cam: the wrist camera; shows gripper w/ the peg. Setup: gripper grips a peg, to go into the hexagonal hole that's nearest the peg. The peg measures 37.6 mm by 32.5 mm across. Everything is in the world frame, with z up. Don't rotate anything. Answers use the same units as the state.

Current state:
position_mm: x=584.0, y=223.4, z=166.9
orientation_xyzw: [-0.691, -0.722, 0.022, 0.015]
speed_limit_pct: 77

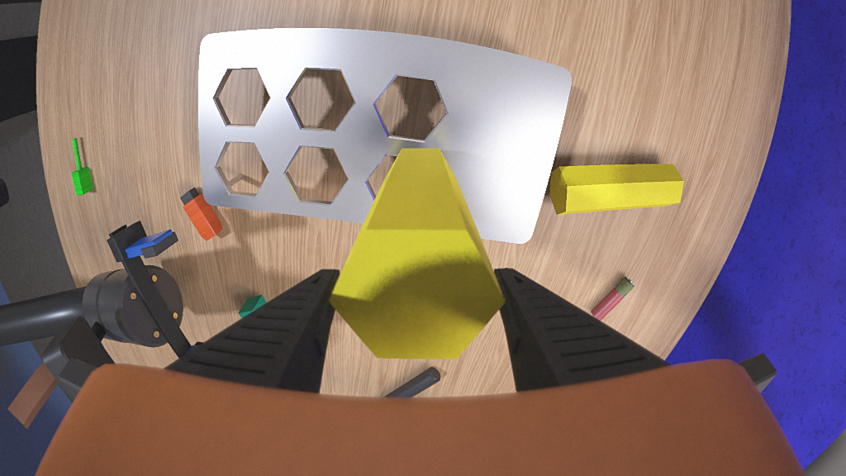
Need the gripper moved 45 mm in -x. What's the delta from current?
x=-45.0, y=0.0, z=0.0
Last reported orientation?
[-0.691, -0.722, 0.022, 0.015]
